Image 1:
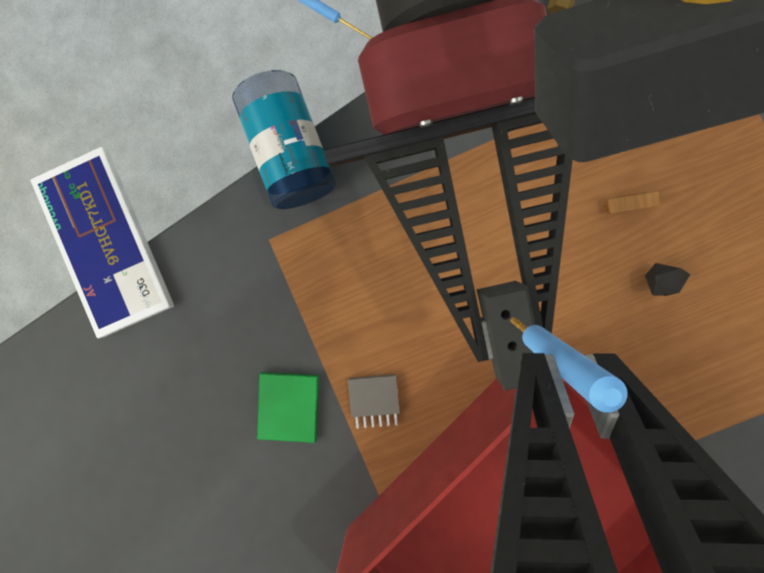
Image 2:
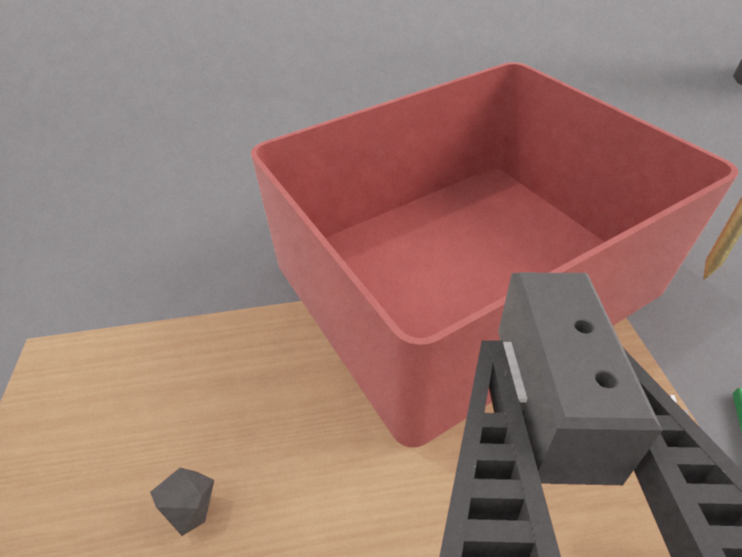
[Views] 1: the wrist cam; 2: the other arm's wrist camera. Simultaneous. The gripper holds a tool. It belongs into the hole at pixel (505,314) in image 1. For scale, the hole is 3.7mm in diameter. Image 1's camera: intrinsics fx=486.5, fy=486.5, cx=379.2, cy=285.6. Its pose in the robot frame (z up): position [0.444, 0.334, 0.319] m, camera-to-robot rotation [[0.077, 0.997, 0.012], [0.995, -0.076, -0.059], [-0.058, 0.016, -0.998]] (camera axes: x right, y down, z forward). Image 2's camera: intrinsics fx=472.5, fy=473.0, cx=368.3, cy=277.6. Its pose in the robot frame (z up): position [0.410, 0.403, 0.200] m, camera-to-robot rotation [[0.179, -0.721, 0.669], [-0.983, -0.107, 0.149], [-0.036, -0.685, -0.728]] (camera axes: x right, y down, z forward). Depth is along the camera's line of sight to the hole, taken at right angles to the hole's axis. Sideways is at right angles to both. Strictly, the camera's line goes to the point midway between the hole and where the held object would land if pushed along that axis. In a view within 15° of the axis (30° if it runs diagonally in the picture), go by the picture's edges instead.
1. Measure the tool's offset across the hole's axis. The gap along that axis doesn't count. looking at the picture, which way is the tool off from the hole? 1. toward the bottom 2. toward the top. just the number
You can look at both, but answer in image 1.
2
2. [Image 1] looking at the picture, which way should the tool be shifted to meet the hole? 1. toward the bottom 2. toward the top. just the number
1
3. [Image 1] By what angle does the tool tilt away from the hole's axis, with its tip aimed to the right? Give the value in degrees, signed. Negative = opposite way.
0
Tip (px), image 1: (511, 318)
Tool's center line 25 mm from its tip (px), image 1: (531, 334)
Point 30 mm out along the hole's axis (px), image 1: (525, 329)
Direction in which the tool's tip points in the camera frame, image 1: [0.04, -0.11, 0.99]
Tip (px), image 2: (704, 278)
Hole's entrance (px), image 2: (606, 379)
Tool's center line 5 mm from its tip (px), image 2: (721, 249)
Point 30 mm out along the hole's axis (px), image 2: (672, 246)
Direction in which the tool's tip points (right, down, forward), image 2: [0.03, 0.75, 0.66]
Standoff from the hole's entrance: 28 mm
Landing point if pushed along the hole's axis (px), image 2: (633, 399)
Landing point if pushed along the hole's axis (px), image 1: (495, 306)
